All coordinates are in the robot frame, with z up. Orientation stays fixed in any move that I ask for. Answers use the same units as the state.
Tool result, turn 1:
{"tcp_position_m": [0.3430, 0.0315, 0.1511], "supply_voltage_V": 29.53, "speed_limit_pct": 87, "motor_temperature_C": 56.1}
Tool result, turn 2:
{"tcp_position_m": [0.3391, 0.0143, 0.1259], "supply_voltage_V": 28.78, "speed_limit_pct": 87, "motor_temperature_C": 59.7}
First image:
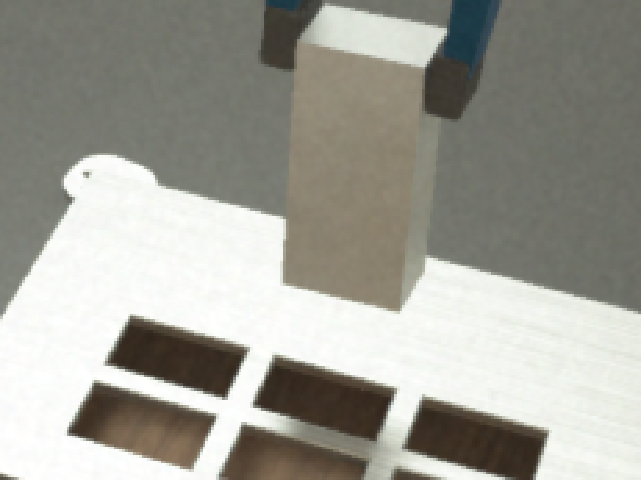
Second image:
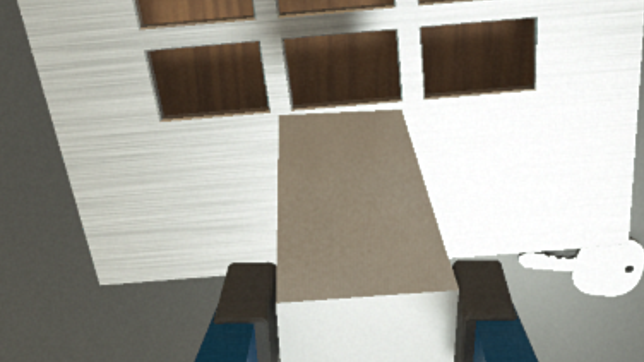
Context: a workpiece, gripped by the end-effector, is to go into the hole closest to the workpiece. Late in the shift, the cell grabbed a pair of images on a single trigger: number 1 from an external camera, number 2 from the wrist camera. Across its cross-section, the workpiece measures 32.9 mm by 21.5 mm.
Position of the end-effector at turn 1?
[0.3430, 0.0315, 0.1511]
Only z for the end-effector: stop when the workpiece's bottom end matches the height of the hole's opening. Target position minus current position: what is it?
[0.0000, 0.0000, -0.0359]
